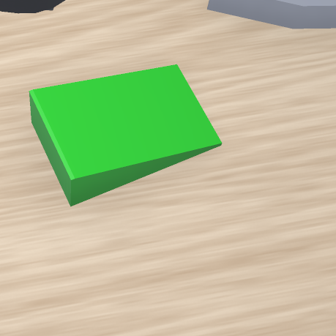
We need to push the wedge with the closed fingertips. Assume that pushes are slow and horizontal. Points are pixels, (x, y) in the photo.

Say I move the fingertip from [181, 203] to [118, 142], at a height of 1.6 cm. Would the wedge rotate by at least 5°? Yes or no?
No
